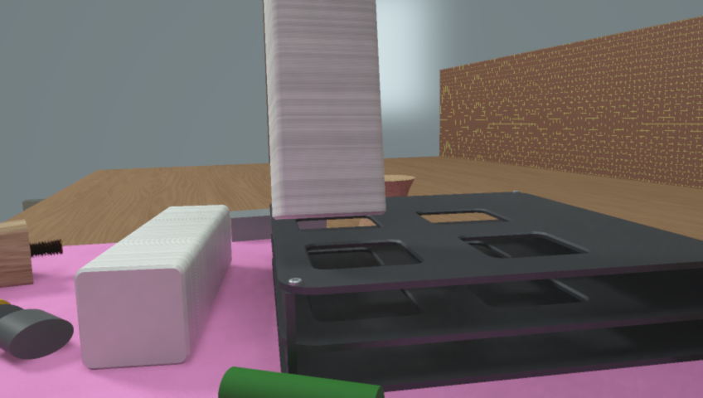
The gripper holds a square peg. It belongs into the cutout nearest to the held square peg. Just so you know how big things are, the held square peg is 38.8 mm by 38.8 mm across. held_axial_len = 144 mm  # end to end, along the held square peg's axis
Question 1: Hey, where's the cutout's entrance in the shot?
[360, 252]
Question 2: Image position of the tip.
[326, 217]
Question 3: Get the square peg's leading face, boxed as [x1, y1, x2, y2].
[274, 214, 384, 219]
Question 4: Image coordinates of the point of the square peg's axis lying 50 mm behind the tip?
[320, 89]
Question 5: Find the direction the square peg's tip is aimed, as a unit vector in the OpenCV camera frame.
[0.05, 1.00, -0.03]
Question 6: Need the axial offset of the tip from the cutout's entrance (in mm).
15 mm
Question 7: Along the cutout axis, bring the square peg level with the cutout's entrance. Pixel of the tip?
[327, 254]
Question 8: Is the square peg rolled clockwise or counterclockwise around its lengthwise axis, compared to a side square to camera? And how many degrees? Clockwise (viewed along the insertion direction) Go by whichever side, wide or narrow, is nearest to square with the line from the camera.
counterclockwise, 11°
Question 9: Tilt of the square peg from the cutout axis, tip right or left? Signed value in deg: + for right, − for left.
1
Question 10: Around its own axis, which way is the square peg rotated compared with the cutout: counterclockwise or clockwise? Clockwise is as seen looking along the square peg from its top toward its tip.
counterclockwise
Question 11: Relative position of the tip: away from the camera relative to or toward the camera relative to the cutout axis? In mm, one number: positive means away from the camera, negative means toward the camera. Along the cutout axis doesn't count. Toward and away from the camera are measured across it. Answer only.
-2
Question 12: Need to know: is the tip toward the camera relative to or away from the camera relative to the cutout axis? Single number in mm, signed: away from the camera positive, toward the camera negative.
-2
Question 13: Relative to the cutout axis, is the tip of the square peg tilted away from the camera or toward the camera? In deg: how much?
toward, 10°
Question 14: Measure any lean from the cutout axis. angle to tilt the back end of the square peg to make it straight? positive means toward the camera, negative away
+10°
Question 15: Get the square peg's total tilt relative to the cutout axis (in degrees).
10°
